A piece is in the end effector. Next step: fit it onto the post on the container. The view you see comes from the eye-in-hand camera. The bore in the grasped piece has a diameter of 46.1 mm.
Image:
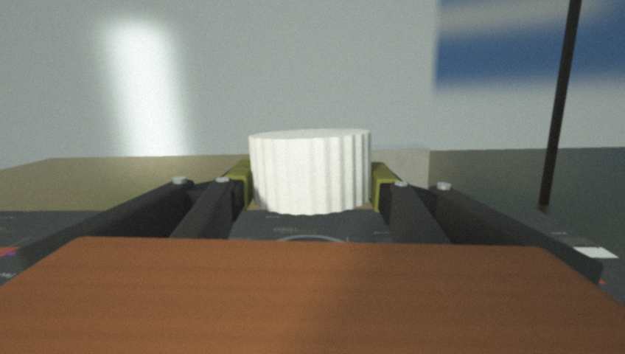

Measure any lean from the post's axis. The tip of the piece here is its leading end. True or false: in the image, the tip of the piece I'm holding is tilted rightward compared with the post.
True

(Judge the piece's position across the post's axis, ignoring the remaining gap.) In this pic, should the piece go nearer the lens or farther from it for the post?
Nearer

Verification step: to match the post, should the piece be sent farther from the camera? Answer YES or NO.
NO
